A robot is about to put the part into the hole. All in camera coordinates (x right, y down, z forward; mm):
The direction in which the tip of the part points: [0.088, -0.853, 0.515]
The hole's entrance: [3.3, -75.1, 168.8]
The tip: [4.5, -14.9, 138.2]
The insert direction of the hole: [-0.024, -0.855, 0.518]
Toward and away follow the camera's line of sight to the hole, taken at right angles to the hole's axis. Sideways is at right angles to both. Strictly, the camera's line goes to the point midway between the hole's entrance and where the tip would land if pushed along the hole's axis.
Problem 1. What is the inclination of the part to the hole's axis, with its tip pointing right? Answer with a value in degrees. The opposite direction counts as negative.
+6.4
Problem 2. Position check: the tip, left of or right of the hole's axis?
Left
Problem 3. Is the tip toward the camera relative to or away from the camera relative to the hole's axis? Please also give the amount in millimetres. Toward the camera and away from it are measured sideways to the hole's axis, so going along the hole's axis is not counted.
Away, 5 mm
